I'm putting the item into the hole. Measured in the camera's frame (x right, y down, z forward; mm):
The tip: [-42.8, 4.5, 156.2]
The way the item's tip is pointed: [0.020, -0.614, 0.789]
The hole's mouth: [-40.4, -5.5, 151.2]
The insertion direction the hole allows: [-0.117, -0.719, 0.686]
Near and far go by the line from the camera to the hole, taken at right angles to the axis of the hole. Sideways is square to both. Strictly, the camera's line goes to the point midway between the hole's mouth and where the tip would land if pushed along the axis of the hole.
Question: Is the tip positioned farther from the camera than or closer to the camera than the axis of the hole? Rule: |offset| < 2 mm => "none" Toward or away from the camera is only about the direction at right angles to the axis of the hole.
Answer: farther
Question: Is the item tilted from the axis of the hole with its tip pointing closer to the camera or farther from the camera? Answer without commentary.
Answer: farther
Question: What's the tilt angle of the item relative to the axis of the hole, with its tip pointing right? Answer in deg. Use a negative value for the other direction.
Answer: +10
